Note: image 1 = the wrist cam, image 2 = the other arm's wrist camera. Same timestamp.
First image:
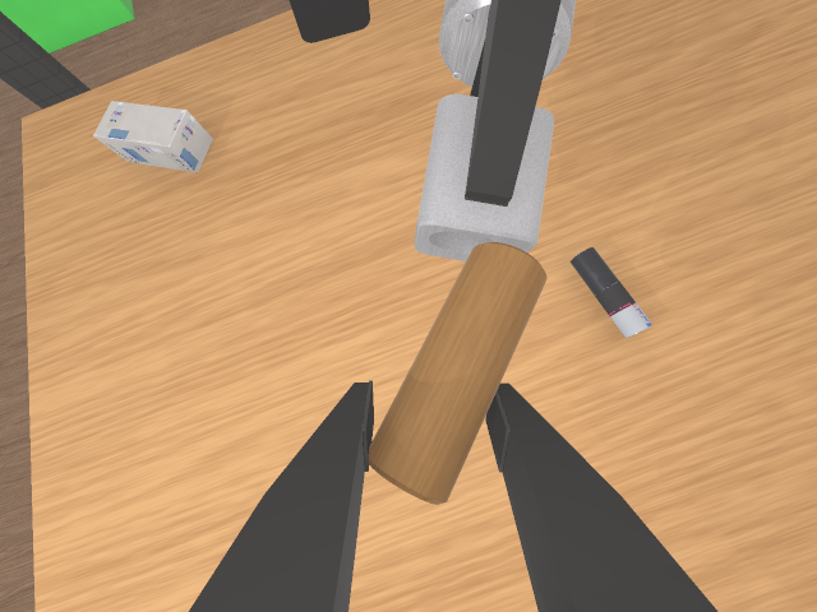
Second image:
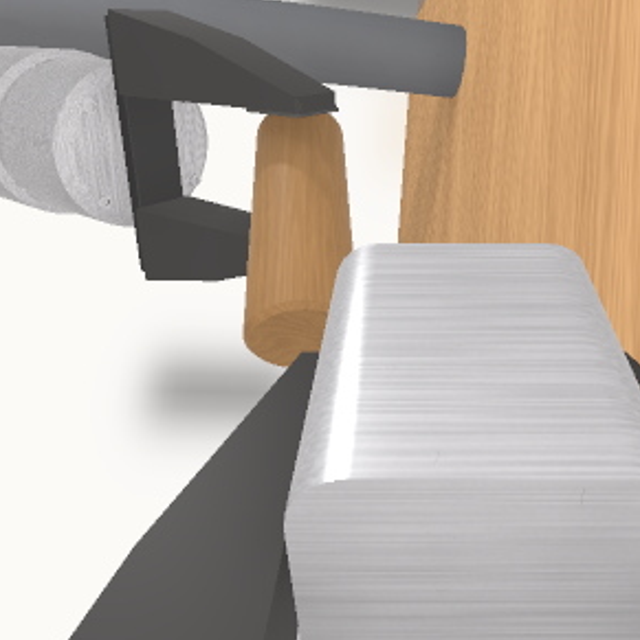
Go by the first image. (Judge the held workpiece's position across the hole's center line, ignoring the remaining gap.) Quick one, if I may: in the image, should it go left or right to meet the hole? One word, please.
left
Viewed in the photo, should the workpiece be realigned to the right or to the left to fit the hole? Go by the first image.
Left
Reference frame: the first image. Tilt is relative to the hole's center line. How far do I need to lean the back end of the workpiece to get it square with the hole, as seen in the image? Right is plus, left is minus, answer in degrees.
16°
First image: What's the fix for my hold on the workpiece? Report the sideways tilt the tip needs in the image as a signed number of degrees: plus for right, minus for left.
-16°
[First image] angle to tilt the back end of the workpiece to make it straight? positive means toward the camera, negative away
-11°
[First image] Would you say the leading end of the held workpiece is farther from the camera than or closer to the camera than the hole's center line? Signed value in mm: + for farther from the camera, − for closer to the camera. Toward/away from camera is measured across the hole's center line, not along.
-28.0
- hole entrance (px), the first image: (462, 243)
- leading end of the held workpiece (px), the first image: (509, 263)
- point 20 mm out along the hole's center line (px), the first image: (455, 287)
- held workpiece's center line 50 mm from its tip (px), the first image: (448, 389)
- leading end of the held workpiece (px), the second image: (302, 340)
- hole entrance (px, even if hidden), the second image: (431, 329)
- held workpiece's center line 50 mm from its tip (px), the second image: (301, 199)
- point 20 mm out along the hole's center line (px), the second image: (430, 278)
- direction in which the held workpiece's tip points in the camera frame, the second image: [0.14, 0.71, -0.69]
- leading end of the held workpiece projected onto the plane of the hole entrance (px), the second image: (292, 379)
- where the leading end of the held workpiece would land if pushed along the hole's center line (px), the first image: (514, 226)
